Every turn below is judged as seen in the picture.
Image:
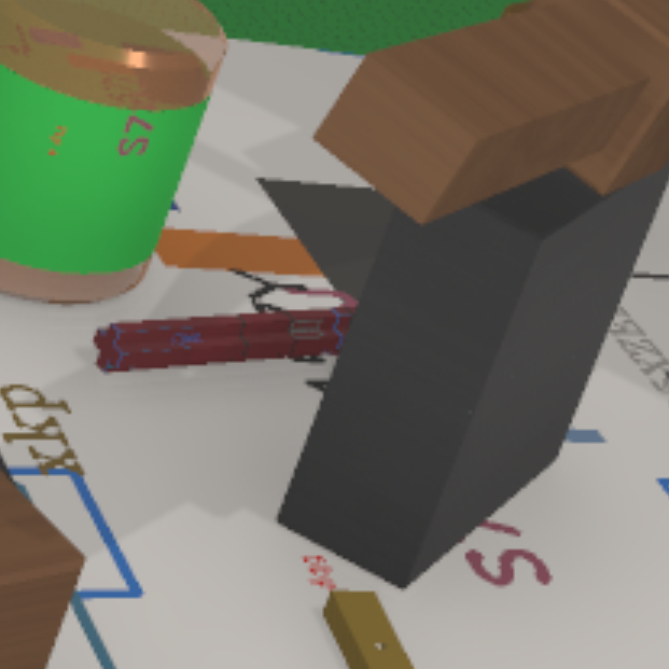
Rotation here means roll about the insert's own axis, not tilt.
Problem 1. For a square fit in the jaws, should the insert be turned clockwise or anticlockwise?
Anticlockwise
